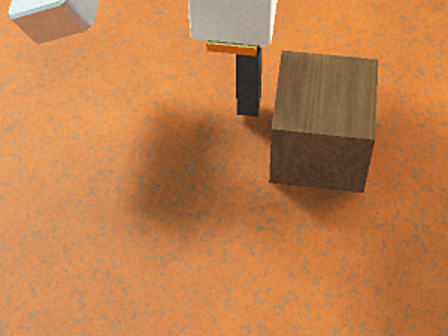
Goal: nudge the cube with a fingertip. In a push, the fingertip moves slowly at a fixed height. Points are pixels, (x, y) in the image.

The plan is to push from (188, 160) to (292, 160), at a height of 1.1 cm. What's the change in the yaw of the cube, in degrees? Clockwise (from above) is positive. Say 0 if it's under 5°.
-11
